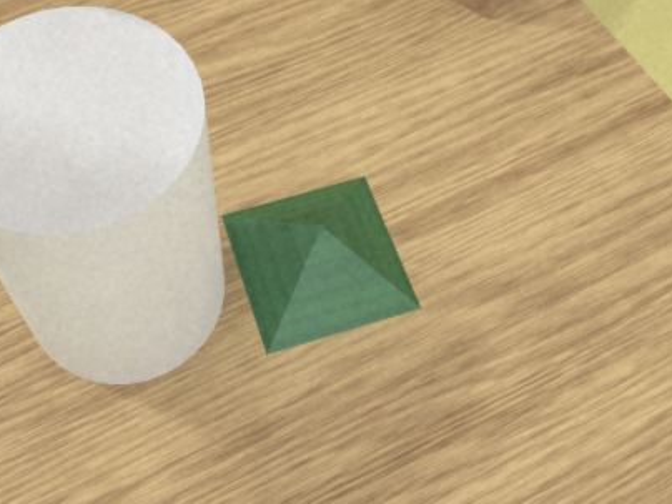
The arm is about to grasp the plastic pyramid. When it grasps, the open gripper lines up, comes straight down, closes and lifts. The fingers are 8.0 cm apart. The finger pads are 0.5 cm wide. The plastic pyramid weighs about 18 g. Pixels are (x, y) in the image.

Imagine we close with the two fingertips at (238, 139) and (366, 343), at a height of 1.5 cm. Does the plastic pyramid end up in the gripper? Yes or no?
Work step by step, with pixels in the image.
Way in: clear.
The fingers overlap it by 0.7 cm from their tips.
They meet a corner or a slope.
That's too steep for friction to hold.
Answer: No
